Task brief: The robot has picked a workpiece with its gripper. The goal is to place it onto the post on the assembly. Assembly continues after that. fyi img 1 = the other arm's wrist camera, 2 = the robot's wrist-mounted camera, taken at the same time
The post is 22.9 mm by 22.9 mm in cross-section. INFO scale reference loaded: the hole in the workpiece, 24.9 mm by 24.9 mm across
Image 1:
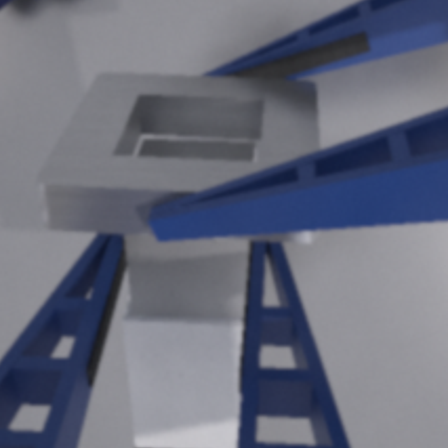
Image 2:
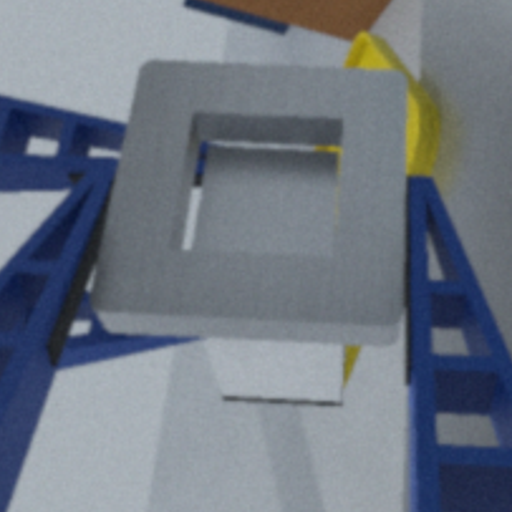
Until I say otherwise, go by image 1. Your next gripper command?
It's lined up and straight, so slide it straight on.
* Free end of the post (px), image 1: (192, 168)
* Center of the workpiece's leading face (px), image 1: (195, 167)
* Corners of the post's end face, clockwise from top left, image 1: (143, 138), (255, 142), (249, 203), (120, 198)
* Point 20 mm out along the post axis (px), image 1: (189, 70)
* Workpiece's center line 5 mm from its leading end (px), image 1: (194, 144)
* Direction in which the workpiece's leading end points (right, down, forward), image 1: [-0.02, 0.85, 0.52]
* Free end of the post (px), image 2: (267, 206)
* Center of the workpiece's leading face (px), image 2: (264, 207)
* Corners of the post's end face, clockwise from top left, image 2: (208, 145), (339, 151), (331, 272), (189, 265)
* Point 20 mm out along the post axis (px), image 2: (257, 141)
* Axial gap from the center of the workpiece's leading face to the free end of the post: 0 mm
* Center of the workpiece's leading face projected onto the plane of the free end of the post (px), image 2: (264, 208)
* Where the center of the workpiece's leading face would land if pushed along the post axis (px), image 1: (195, 169)
